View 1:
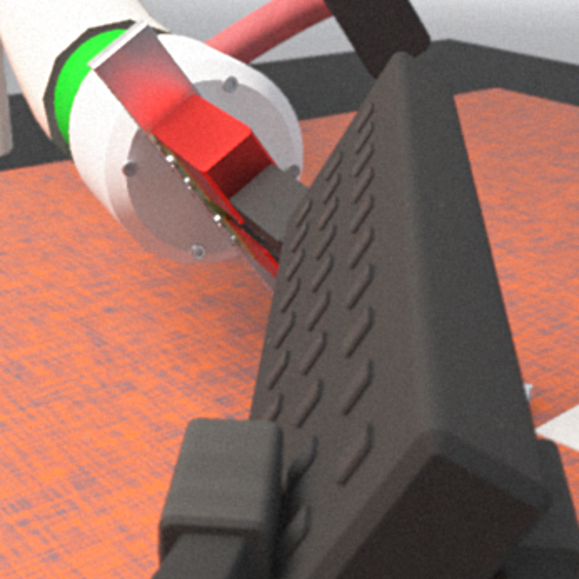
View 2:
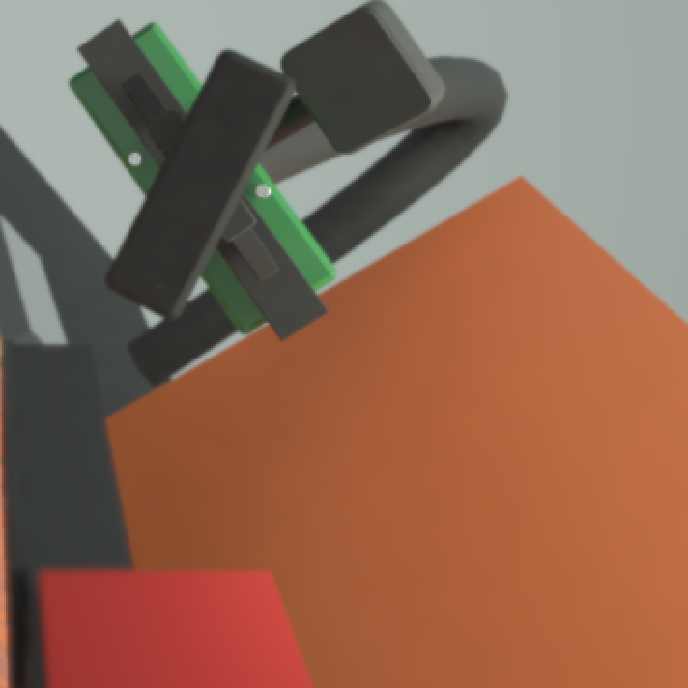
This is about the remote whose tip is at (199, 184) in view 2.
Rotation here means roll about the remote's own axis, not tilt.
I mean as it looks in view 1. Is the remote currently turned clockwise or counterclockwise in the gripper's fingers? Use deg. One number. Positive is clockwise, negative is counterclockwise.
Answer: 29
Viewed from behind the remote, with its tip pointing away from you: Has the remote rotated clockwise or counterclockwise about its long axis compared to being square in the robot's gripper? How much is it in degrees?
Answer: Clockwise, 29°
